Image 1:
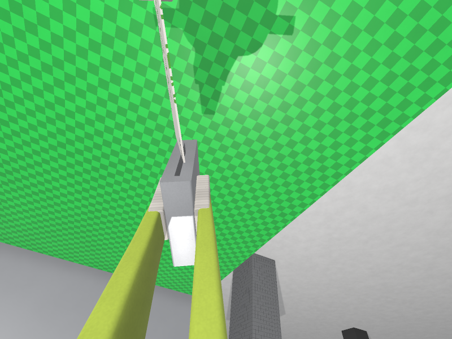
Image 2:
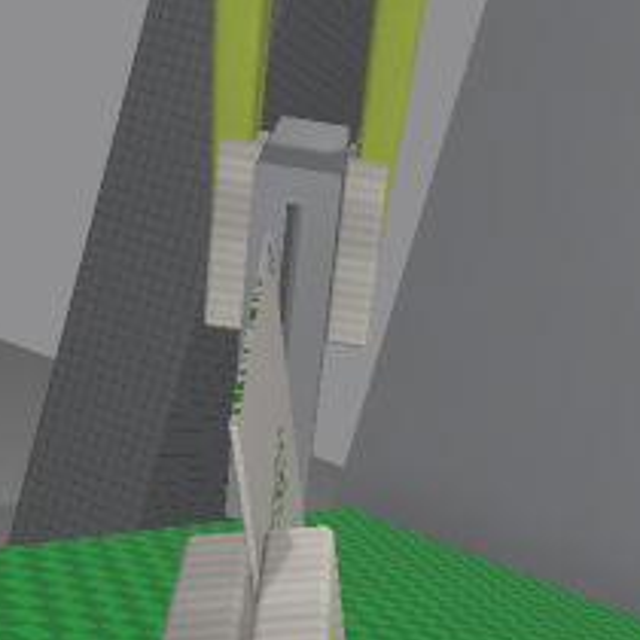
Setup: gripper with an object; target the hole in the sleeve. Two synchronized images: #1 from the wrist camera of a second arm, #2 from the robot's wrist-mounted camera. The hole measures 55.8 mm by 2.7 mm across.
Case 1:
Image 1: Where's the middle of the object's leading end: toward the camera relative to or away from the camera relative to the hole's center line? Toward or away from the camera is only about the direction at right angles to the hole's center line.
Away
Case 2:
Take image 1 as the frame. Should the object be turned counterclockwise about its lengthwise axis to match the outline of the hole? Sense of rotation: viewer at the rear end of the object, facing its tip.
No
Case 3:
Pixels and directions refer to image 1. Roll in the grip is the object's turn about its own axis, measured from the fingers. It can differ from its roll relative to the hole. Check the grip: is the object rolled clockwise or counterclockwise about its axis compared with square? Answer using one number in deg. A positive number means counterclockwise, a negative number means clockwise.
0
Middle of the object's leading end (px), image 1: [179, 147]
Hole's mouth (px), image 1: [182, 155]
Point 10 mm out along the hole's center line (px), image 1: [180, 140]
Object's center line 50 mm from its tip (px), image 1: [165, 55]
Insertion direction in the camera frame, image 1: [0.02, 0.91, 0.42]
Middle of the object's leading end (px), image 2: [285, 381]
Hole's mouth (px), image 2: [280, 356]
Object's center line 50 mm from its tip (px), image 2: [275, 504]
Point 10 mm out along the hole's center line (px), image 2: [275, 375]
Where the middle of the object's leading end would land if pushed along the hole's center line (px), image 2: [287, 372]
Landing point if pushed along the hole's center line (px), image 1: [180, 154]
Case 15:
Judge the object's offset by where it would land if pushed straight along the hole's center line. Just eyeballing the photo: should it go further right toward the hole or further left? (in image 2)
It should go further left.
